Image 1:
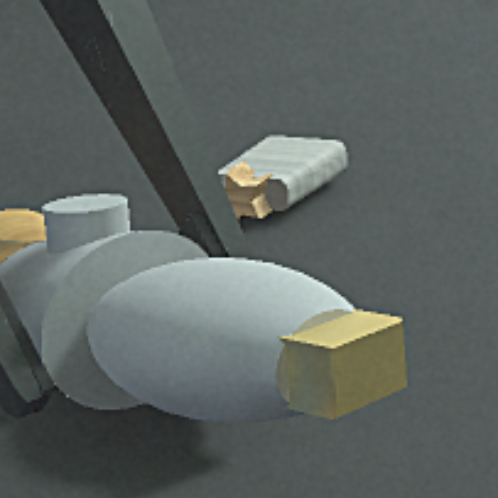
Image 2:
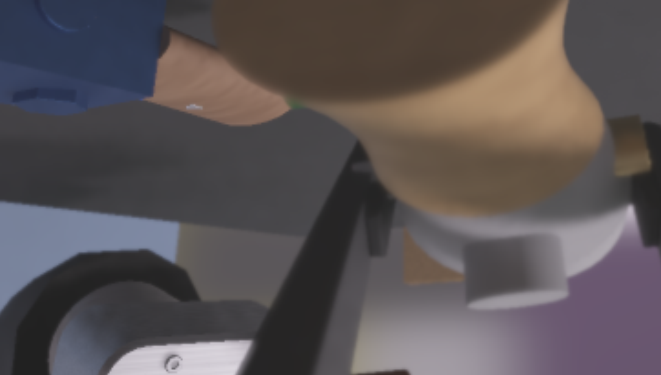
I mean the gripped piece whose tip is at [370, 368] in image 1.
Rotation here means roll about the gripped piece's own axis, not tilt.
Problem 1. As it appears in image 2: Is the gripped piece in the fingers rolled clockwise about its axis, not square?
No
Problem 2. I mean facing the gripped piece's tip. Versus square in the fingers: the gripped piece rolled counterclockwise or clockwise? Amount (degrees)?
4° clockwise
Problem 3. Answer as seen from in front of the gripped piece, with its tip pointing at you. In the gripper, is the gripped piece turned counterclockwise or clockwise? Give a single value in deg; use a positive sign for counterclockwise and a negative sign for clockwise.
-4
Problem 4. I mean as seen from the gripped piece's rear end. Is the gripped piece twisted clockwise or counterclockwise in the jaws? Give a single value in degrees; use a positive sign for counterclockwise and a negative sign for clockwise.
4
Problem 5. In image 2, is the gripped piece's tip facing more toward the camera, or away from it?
Away
